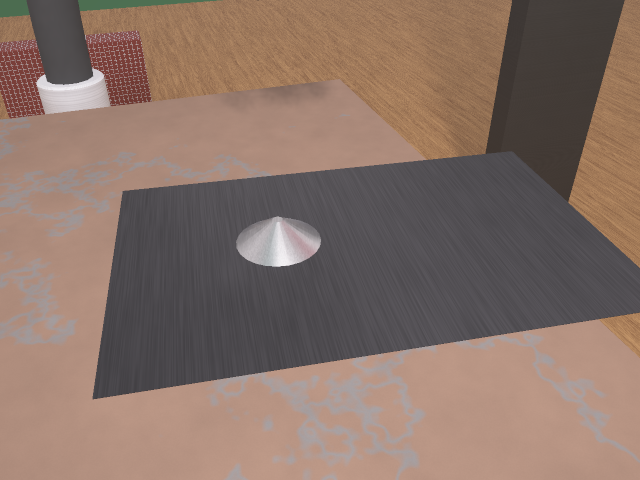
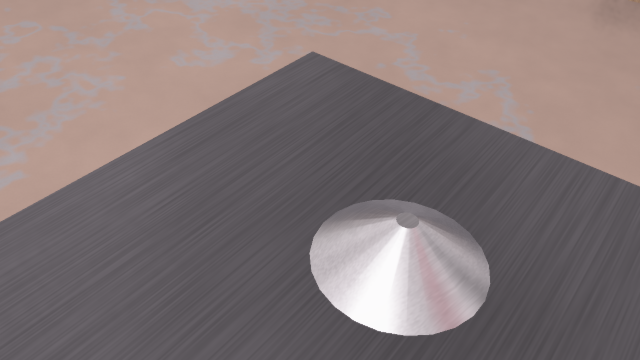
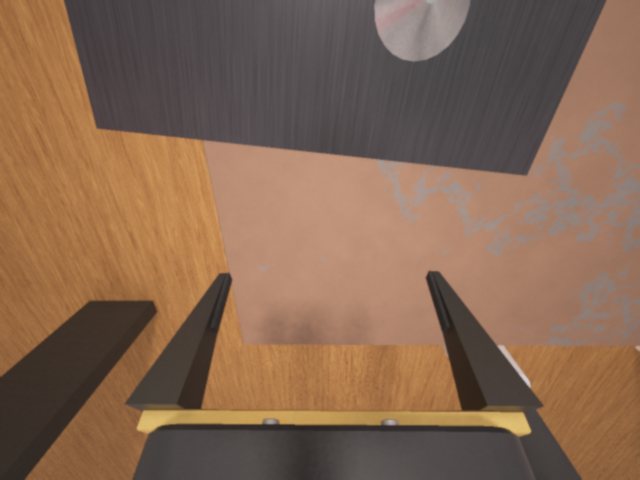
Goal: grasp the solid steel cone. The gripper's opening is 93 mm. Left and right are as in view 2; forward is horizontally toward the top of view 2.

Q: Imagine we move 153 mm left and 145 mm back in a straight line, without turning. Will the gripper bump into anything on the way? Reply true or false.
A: false
